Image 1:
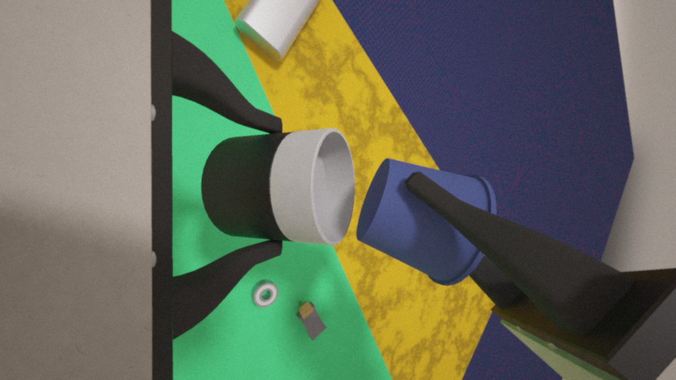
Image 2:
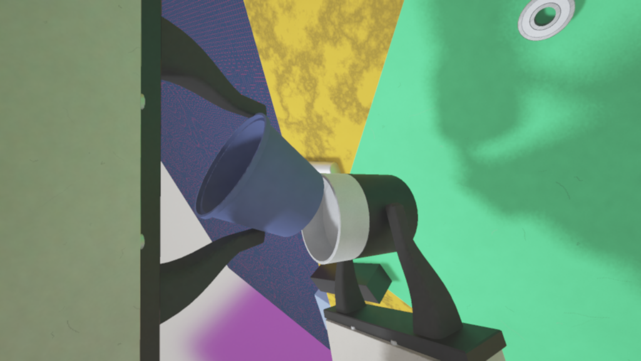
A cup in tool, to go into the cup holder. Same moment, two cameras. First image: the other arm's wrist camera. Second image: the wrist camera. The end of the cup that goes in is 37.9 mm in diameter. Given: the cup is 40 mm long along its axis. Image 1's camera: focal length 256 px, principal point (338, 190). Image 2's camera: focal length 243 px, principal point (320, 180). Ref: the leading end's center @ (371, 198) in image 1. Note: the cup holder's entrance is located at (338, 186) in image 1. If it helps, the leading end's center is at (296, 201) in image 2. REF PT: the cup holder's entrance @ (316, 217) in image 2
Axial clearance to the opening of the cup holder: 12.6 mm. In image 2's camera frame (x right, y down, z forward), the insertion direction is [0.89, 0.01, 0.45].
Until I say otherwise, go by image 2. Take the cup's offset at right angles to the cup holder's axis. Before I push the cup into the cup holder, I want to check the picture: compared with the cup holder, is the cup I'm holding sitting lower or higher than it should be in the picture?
higher
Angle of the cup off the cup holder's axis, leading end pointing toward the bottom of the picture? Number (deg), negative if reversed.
+26
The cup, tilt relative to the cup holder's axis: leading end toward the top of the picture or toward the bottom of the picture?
Down
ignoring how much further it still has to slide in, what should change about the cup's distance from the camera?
make it farther
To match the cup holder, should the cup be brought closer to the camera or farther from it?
Farther
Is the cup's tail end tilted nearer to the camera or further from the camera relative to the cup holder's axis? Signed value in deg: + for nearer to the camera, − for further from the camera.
+17
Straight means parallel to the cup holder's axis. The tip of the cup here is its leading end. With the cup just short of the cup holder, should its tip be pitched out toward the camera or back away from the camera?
Out toward the camera
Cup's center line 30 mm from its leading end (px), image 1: (434, 221)
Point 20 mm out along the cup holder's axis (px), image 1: (385, 186)
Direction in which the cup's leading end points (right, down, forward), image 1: [-0.94, -0.34, -0.05]
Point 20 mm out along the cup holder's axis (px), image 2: (281, 220)
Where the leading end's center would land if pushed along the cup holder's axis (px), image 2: (318, 200)
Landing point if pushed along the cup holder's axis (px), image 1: (344, 198)
